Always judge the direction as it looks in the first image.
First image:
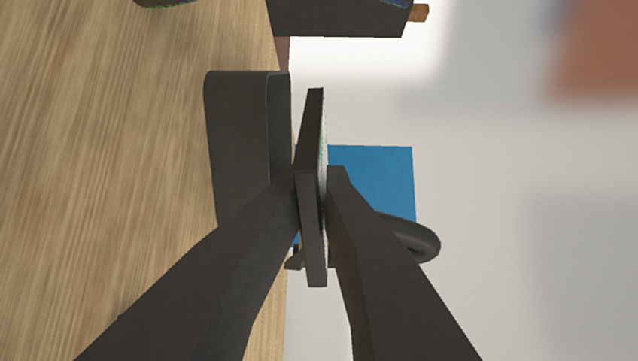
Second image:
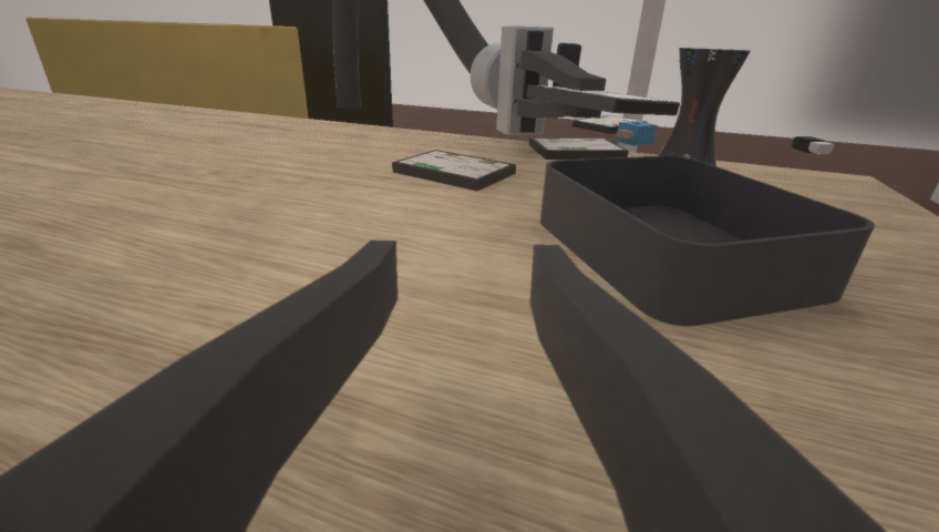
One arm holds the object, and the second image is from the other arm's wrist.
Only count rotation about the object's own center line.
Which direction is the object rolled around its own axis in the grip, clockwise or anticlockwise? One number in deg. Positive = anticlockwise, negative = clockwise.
+4.4
